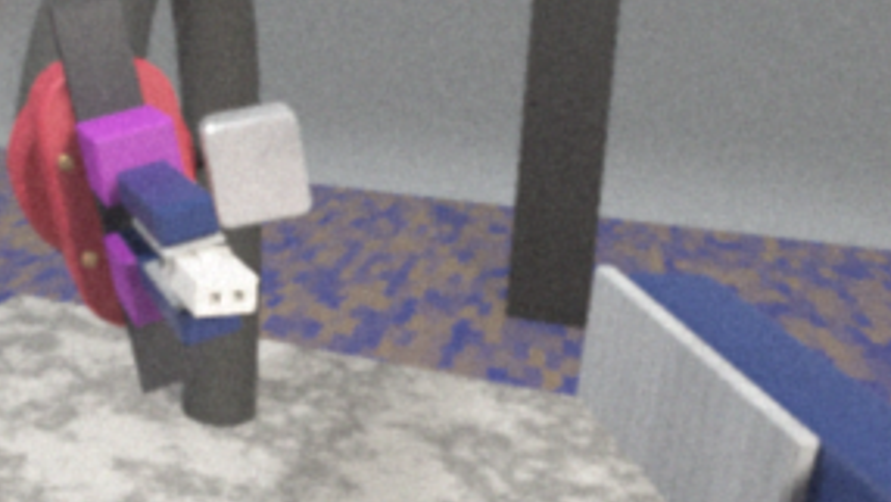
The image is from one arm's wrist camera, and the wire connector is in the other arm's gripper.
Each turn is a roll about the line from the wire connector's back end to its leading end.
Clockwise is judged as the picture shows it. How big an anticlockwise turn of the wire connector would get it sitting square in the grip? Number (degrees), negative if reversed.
15
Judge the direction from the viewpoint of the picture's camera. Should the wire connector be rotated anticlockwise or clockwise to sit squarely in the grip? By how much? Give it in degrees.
Anticlockwise, 15 degrees
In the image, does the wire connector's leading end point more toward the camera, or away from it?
Toward
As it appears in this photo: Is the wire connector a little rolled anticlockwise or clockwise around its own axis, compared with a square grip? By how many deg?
Clockwise, 15 degrees
